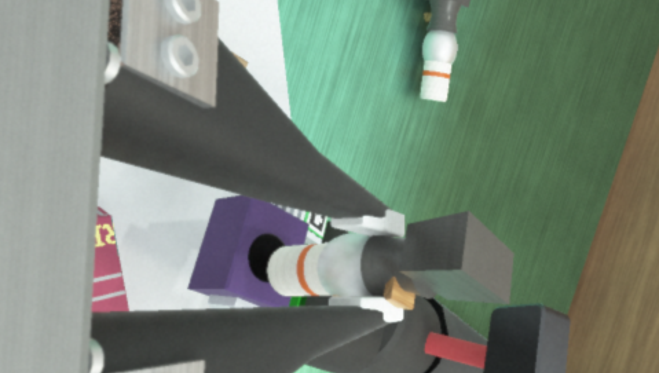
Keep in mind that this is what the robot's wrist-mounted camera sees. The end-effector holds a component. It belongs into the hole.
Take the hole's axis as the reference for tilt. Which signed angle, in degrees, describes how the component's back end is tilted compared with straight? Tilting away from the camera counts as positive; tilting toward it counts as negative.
+4°
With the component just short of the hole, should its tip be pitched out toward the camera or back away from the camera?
Back away from the camera
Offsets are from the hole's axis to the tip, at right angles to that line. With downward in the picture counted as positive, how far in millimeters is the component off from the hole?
+5 mm
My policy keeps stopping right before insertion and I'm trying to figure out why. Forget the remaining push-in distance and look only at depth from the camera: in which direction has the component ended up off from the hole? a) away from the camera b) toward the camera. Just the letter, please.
b
